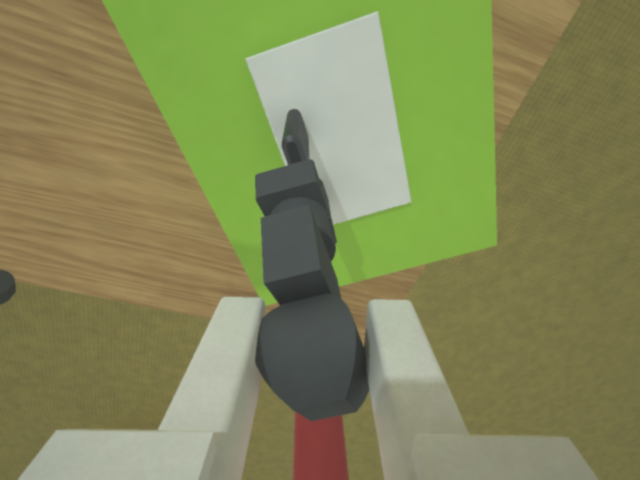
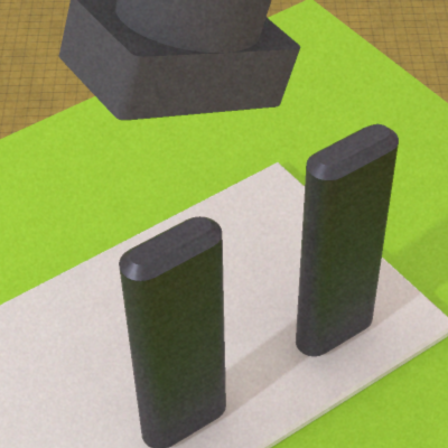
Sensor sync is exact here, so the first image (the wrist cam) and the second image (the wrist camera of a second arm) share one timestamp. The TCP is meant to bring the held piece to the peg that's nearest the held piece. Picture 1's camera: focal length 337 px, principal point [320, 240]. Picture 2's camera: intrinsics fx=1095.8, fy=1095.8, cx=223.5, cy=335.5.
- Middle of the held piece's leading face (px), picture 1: [297, 200]
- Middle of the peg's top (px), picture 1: [296, 160]
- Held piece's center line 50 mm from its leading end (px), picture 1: [316, 340]
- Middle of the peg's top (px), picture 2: [170, 240]
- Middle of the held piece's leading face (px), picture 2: [172, 82]
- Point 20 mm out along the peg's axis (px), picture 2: [164, 157]
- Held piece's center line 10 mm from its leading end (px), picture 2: [188, 23]
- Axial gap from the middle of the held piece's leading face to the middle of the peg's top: 34.5 mm
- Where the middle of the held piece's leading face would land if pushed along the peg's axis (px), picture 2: [181, 233]
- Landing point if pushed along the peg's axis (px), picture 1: [298, 166]

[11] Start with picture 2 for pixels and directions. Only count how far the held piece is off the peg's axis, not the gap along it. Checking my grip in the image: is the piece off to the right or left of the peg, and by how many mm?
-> Right, 2.1 mm

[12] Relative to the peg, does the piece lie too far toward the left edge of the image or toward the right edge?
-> It lies too far toward the right edge.

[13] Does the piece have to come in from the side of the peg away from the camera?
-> Yes

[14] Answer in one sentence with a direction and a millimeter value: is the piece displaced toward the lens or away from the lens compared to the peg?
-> It is displaced 1.4 mm away from the lens.

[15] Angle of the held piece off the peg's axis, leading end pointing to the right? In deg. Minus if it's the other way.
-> -17.9

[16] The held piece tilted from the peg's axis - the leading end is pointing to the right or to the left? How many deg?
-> Left, 17.9 deg

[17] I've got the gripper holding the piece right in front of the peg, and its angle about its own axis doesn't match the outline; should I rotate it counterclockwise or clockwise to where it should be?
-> Rotate it 2.0° counterclockwise.

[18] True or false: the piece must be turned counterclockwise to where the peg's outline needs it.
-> True

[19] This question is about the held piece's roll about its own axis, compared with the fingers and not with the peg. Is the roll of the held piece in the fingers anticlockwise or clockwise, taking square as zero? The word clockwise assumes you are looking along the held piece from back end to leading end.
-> Anticlockwise

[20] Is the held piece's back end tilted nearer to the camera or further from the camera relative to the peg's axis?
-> Further

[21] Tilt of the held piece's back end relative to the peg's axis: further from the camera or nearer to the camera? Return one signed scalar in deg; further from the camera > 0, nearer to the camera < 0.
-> 11.1

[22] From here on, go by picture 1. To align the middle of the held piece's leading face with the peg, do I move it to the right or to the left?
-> Left

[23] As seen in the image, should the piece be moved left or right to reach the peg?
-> Left

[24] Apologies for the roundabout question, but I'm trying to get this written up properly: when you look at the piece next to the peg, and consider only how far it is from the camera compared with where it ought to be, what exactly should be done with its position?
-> Move it closer to the camera

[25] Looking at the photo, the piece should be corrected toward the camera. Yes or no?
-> Yes
